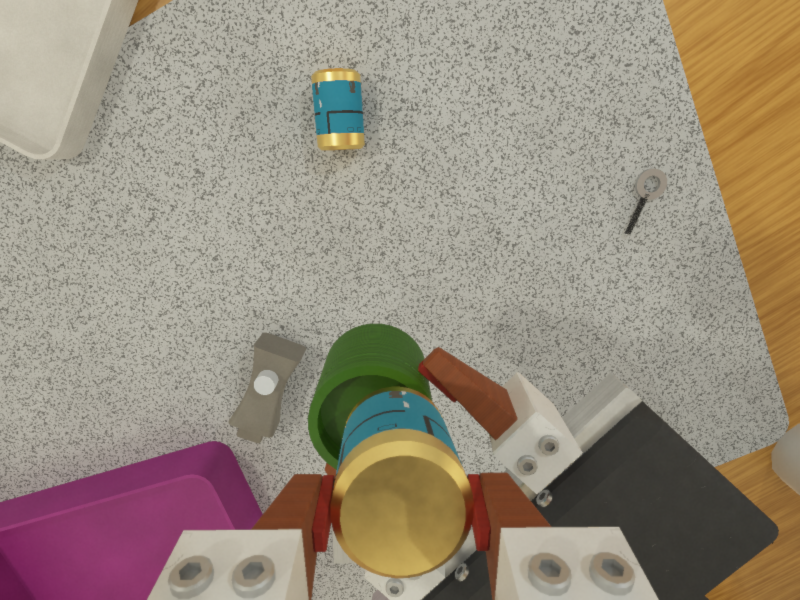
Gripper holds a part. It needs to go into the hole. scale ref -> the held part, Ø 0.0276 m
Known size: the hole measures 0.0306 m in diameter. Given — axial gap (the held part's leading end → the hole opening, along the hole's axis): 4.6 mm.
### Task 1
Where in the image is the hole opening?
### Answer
(371, 424)
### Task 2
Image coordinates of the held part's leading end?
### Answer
(394, 433)
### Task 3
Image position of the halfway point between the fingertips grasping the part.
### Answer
(400, 483)
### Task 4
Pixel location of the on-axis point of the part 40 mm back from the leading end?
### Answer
(402, 511)
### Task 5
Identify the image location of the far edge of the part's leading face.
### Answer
(393, 475)
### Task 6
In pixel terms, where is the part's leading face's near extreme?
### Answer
(396, 391)
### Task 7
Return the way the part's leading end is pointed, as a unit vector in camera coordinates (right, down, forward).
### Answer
[-0.05, -0.09, 0.99]
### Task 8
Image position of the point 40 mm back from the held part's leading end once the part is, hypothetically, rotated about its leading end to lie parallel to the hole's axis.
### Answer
(396, 546)
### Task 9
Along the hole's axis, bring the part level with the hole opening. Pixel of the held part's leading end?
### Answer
(394, 425)
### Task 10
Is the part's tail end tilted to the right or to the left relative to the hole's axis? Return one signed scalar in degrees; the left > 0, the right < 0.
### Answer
-1
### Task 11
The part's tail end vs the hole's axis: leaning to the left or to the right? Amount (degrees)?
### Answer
Right, 1 degree
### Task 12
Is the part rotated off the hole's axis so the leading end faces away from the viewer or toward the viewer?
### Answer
Away
